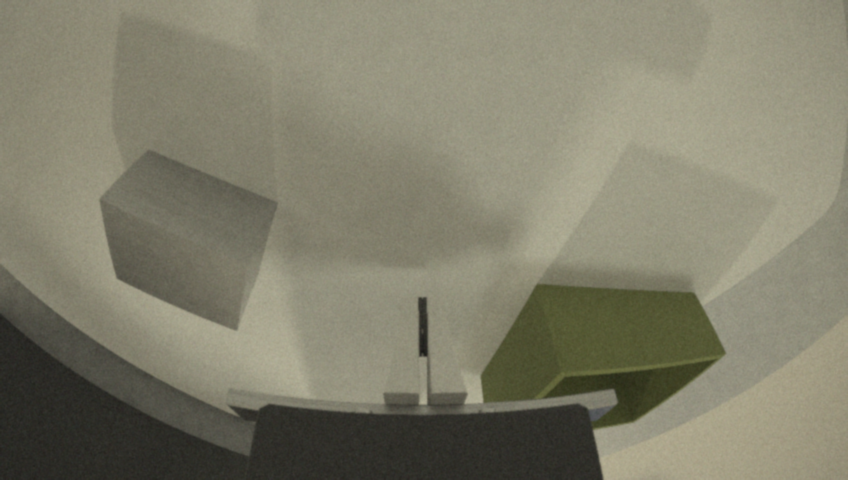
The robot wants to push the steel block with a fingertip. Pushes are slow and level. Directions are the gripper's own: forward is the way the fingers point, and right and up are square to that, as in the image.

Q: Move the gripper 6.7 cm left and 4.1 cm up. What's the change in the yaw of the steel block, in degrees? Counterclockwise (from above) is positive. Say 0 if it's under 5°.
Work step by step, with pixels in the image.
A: The push goes from (422, 300) to (226, 215).
In the image, it goes mostly left.
The center of mass is at (187, 242).
The push's line passes above the center of mass.
Pushing left, above the center of mass, turns it counterclockwise.
Answer: 27

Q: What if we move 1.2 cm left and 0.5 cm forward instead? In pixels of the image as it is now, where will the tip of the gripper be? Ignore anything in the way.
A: (391, 289)

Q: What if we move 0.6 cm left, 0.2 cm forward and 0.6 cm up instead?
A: (407, 286)

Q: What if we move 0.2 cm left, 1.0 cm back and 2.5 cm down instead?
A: (416, 354)
